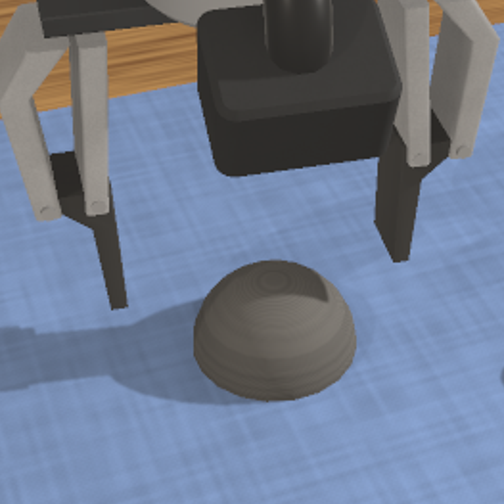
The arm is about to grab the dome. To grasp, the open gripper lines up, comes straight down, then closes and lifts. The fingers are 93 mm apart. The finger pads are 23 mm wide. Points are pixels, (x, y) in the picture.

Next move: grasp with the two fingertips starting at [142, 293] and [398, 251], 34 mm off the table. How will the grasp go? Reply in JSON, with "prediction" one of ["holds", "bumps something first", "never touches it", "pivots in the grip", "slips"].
{"prediction": "never touches it"}
